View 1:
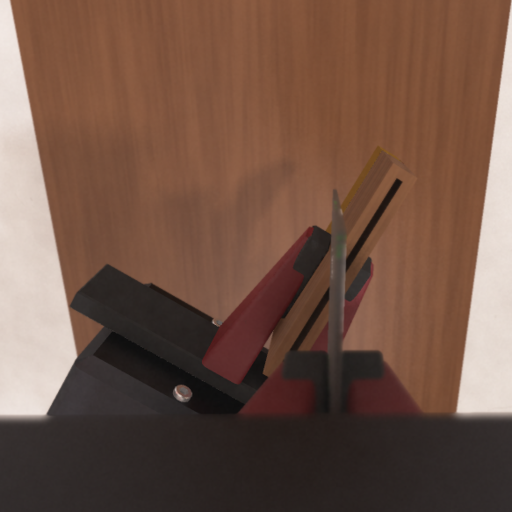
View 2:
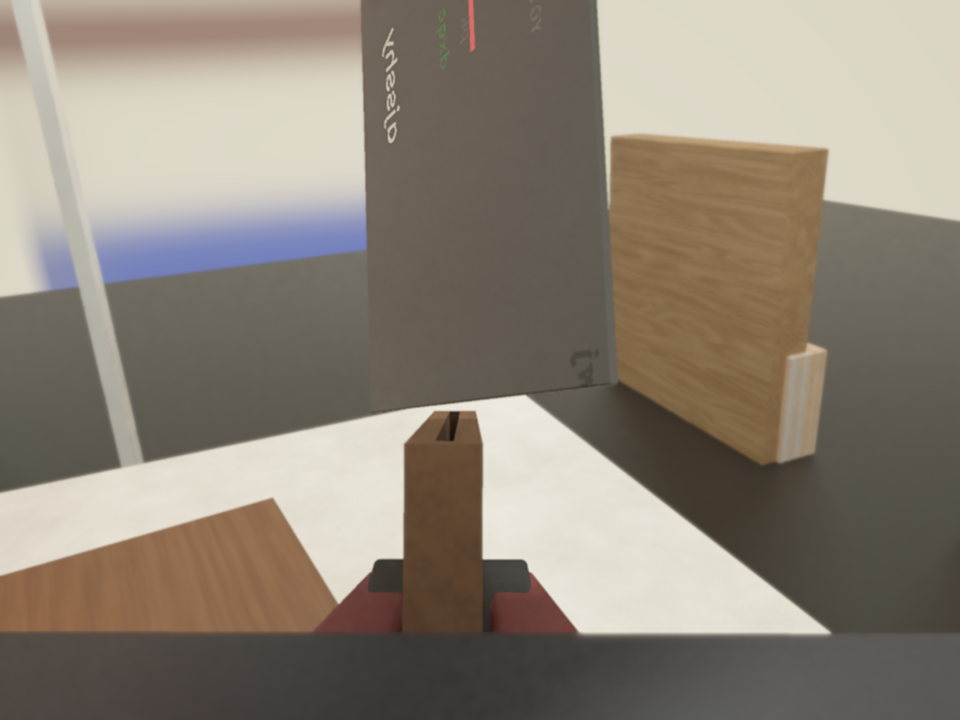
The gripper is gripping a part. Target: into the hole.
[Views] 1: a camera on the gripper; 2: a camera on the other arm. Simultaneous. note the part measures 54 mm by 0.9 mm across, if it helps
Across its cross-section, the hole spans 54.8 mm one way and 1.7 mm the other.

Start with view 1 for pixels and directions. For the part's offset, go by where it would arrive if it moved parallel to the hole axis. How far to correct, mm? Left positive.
-1.8 mm
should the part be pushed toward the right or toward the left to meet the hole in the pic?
toward the right
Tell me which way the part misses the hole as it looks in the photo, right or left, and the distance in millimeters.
Left, 1.8 millimeters
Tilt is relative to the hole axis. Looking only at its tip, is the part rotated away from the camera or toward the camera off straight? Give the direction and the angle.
Away from the camera, 5°
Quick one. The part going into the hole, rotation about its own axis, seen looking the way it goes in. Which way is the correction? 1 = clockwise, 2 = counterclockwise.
1
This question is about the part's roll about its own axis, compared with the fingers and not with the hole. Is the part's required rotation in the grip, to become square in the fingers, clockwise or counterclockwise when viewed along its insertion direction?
Counterclockwise
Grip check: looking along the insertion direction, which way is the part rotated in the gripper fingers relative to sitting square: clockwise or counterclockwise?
Clockwise
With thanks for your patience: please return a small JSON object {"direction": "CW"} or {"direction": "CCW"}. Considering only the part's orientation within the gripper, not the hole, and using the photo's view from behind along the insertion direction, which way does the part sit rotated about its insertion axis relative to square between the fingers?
{"direction": "CW"}
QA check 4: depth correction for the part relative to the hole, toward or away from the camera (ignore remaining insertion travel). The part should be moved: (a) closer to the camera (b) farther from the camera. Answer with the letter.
a
